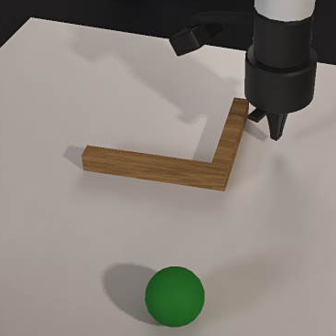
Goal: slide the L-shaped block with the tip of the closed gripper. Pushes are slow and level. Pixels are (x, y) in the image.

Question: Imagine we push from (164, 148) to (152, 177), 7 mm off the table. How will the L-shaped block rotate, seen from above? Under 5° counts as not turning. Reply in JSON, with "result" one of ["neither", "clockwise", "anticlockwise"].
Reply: {"result": "anticlockwise"}
